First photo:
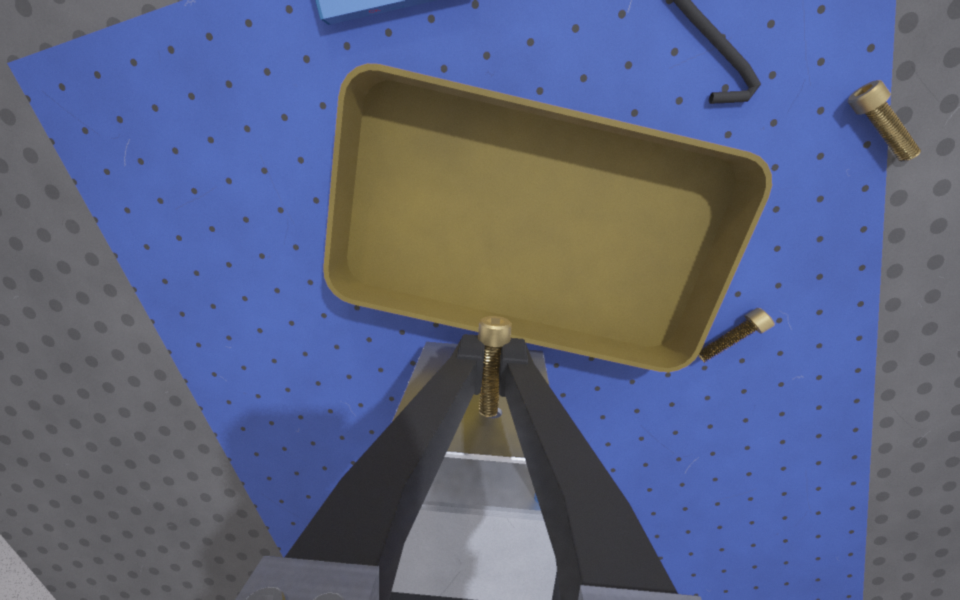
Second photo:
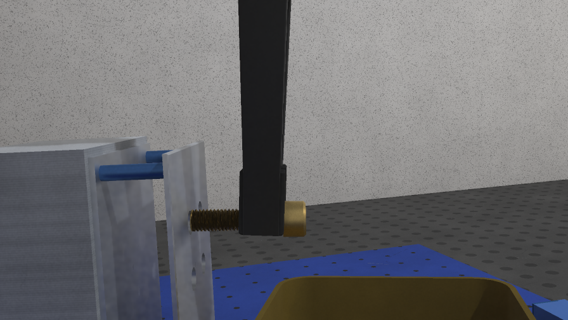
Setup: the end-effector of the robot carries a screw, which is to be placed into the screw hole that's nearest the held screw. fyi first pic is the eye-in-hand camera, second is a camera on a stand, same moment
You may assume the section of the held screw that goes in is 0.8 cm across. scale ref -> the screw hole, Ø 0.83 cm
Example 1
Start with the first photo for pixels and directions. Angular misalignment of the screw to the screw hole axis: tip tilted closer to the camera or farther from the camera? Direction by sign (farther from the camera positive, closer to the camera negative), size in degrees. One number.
-1.4
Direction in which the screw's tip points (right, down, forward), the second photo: [-1.00, 0.02, 0.03]
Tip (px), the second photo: x=191, y=220
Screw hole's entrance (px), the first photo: x=492, y=412
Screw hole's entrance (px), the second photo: x=190, y=222
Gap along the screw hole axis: 0.2 mm
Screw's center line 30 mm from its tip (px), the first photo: x=493, y=344
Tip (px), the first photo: x=488, y=411
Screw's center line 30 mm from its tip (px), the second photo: x=277, y=219
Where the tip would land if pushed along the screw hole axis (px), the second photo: x=191, y=220
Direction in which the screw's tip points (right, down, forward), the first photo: [-0.07, 0.95, 0.31]
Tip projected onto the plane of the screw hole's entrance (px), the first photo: x=488, y=412
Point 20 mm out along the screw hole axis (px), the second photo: x=247, y=220
